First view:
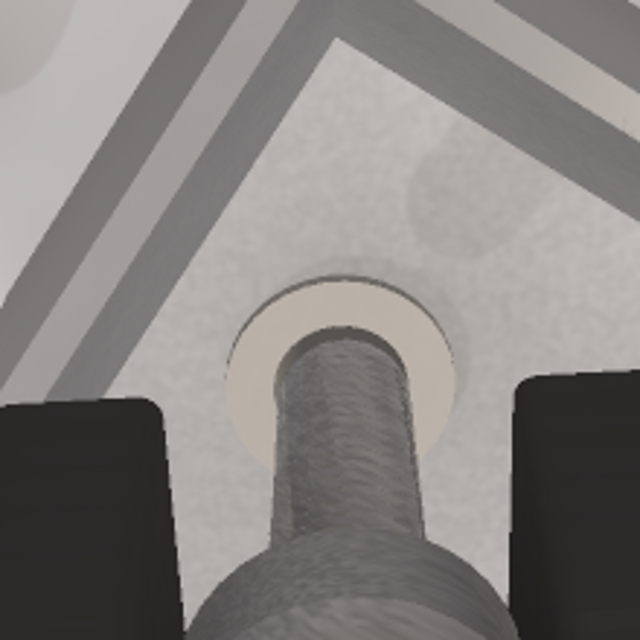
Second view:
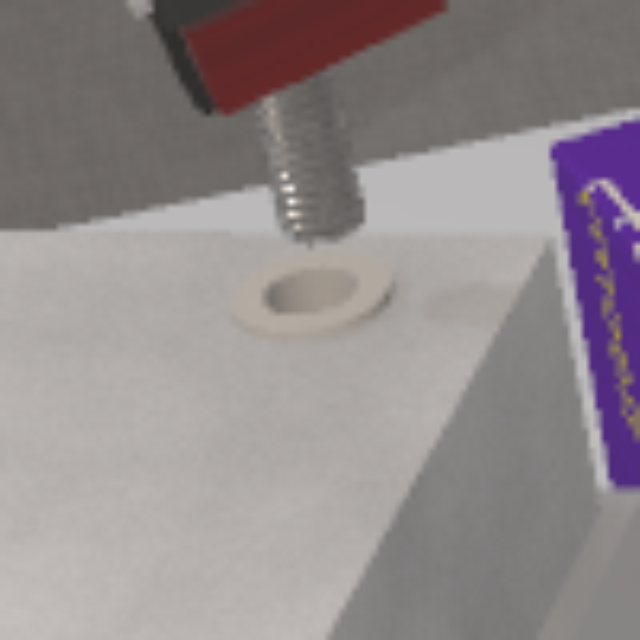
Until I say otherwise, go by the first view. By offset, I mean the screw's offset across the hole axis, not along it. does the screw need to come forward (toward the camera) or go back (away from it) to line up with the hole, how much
back, 2.3 mm
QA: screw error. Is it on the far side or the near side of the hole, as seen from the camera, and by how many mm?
Near side, 2.3 mm
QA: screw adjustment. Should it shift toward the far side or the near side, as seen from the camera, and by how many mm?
Far side, 2.3 mm
